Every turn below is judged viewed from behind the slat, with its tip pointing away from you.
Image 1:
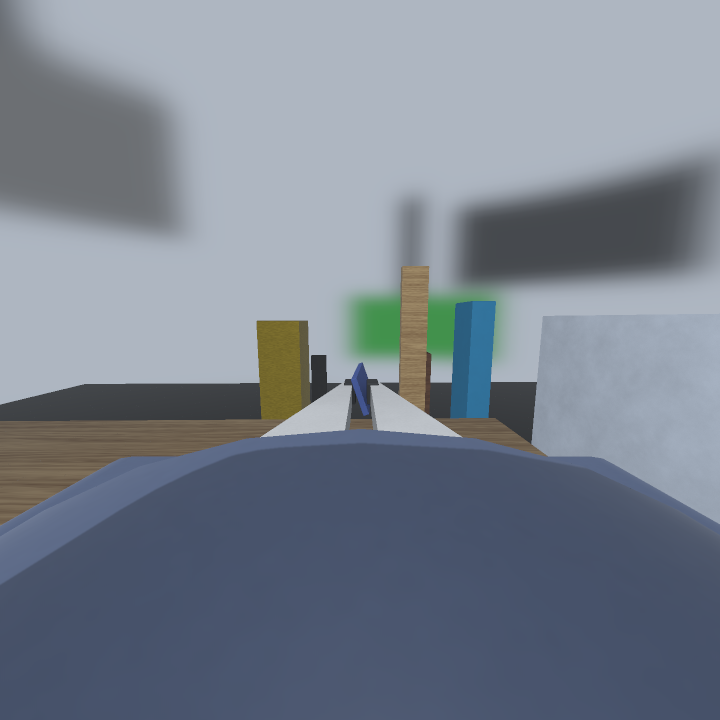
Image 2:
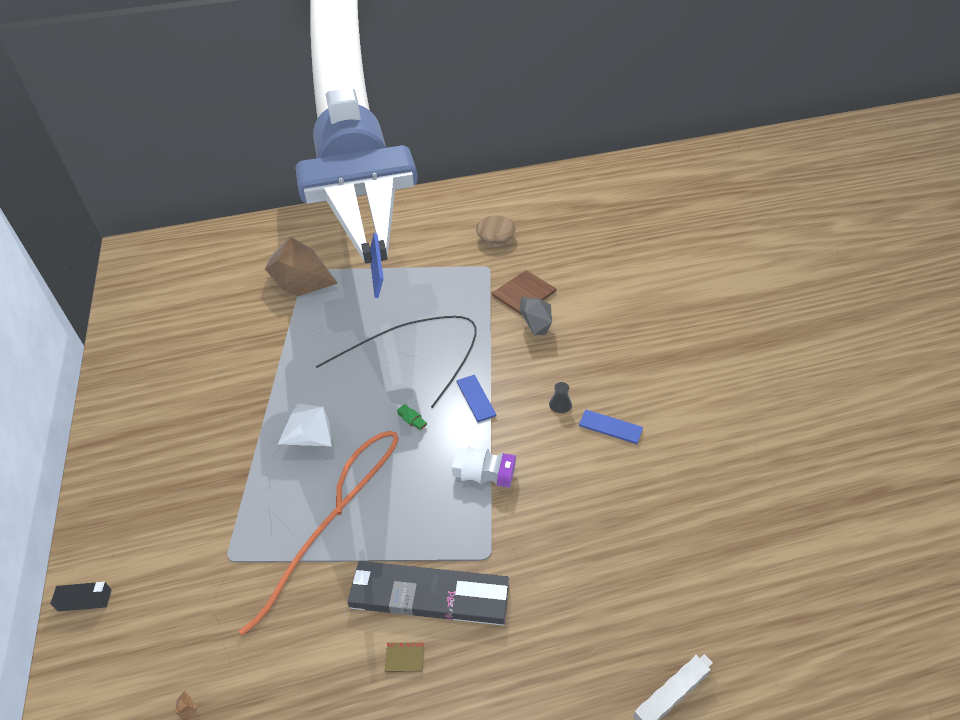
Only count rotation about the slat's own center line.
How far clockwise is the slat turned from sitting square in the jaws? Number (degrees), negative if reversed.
-19
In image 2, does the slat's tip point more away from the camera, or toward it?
toward
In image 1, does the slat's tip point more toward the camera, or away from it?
away
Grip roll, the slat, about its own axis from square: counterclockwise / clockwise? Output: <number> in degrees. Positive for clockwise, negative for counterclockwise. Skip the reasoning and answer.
-19
